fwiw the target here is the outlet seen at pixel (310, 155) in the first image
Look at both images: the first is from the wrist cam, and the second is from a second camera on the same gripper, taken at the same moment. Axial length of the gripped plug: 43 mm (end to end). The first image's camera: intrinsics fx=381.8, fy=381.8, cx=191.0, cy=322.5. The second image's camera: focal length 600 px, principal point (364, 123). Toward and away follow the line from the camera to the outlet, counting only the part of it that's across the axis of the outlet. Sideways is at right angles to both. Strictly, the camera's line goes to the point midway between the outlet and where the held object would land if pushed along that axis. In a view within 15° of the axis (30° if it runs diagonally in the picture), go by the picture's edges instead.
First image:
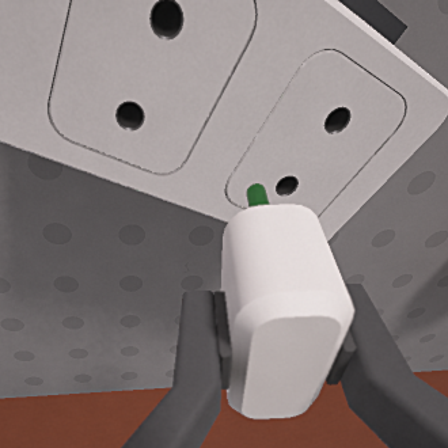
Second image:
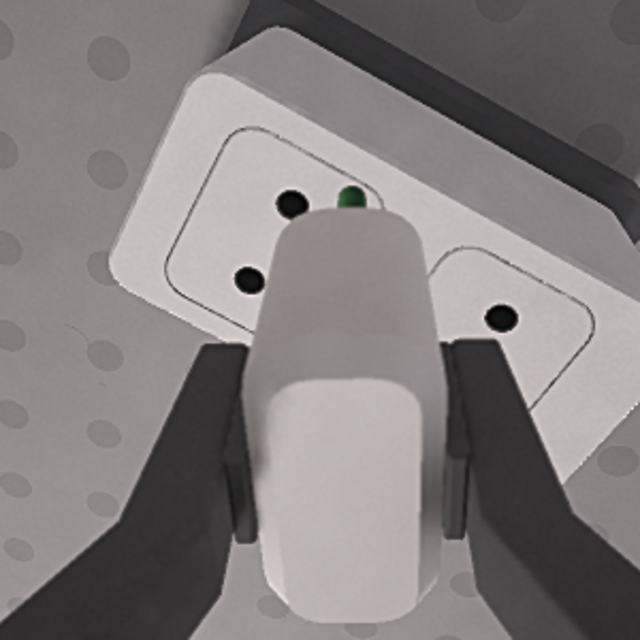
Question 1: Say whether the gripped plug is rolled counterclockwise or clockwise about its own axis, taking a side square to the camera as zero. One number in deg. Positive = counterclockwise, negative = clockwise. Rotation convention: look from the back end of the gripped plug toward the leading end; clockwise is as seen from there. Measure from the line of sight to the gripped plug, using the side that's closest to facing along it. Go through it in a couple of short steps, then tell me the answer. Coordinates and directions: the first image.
Across its leading end, its midline runs from (243, 226) to (260, 225)
Square to the camera, that would run from (243, 228) to (260, 223)
So it's rolled about 15° clockwise
Answer: -15
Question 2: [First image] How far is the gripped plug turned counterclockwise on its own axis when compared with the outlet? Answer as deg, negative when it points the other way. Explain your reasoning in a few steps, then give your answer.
Across its leading end, its midline runs from (243, 226) to (260, 225)
Matched to the outlet, that would run from (244, 222) to (258, 229)
So it's rolled about 30° counterclockwise
Answer: 30
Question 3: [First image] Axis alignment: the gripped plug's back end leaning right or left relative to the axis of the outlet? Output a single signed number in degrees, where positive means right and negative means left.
-4
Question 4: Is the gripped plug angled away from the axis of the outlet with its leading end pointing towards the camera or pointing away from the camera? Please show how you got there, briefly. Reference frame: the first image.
Leading end at (251, 225)
30 mm back along its center line: (271, 318)
If it were straight, that would be at (286, 323)
The difference has a component of 9.4 px towards the camera
At about 2.87 px/mm, that's 9.4 / 2.87 = 3.3 mm
Its back end leans asin(3.3 / 30) = 6° that way, so its leading end points away from the camera
Answer: away
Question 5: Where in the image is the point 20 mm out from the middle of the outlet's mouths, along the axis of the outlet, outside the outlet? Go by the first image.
(339, 203)
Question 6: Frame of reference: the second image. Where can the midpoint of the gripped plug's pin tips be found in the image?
(353, 249)
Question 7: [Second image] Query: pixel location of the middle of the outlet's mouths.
(270, 244)
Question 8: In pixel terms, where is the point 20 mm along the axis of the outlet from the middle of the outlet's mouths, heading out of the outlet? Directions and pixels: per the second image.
(238, 307)
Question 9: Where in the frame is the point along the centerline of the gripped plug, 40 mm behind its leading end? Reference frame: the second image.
(348, 480)
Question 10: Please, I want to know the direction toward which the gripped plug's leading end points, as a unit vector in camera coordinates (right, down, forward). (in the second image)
[-0.01, -0.37, 0.93]
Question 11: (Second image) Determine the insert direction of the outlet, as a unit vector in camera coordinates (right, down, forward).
[0.11, -0.31, 0.95]
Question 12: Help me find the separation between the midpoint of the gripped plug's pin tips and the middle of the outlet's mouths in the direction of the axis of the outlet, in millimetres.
14.6 mm
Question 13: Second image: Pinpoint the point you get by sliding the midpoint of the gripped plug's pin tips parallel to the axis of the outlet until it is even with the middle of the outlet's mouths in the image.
(363, 208)
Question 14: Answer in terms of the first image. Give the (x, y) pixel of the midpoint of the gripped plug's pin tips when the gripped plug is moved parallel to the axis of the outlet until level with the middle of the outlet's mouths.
(239, 190)
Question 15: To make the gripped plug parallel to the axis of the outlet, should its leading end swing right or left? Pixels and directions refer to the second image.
right
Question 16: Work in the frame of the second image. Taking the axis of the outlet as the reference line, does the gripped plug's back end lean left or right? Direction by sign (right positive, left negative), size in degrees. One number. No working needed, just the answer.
7
